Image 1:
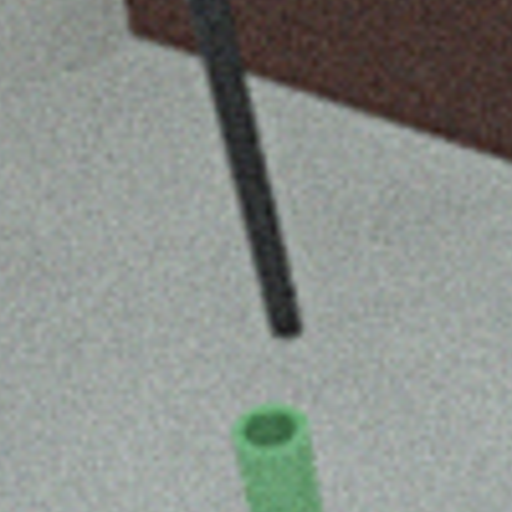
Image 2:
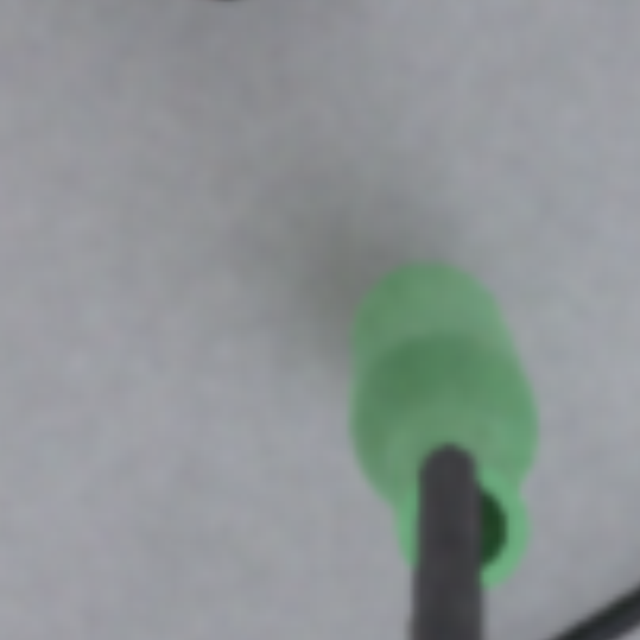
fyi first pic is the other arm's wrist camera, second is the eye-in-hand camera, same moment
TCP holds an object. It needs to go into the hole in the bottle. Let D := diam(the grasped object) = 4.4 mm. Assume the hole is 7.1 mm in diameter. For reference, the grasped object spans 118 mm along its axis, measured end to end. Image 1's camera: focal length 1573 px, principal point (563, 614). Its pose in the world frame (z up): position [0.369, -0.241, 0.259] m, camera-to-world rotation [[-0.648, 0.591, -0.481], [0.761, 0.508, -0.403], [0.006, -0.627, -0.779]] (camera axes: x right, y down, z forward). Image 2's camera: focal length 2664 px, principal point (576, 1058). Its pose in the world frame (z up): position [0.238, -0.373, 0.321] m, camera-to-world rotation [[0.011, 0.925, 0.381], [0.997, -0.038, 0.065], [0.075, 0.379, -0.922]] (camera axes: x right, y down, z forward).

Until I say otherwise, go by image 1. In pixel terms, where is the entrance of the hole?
(270, 429)
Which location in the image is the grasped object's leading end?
(287, 329)
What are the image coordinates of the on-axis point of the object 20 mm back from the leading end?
(256, 202)
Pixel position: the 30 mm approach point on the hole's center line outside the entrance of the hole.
(235, 247)
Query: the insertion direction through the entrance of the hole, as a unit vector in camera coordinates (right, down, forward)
[-0.01, 0.63, 0.78]
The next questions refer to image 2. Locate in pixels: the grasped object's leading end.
(449, 474)
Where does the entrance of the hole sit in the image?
(463, 529)
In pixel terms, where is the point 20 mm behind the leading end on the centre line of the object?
(448, 540)
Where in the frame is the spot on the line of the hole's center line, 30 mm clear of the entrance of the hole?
(478, 615)
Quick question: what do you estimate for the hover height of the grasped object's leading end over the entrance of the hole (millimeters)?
12 mm
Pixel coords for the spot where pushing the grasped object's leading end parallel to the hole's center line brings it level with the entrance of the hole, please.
(444, 446)
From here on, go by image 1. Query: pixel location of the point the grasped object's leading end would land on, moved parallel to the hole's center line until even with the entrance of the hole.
(299, 399)
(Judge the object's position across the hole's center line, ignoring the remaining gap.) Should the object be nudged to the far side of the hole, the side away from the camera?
No
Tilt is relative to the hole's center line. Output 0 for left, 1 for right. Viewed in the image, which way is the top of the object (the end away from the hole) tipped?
0
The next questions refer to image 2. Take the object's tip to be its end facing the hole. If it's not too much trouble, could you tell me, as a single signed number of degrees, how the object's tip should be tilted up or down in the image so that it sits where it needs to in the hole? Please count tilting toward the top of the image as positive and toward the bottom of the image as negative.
-2°
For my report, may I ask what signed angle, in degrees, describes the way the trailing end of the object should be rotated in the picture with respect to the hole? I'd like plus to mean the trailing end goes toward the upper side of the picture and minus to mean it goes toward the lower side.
+2°
